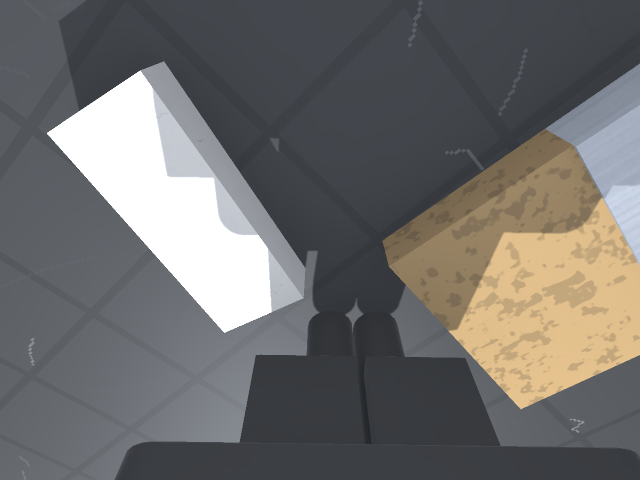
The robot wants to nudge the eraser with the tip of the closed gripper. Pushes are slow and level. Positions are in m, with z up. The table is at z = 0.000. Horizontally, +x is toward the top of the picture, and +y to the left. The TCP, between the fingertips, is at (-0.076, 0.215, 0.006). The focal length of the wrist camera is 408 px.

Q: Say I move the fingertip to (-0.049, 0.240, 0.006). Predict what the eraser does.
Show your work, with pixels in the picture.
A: The push goes from (351, 333) to (253, 253).
In the picture, it goes mostly left.
The center of mass is at (197, 211).
The push's line passes through the center of mass.
Pushing left, through the center of mass, slides it with almost no turn.
Answer: It slides along with almost no turn.

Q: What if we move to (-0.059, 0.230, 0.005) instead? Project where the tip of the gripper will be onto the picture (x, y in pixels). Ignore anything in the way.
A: (295, 282)

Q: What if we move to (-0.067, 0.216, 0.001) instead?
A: (345, 296)

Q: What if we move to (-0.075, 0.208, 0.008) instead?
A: (376, 336)
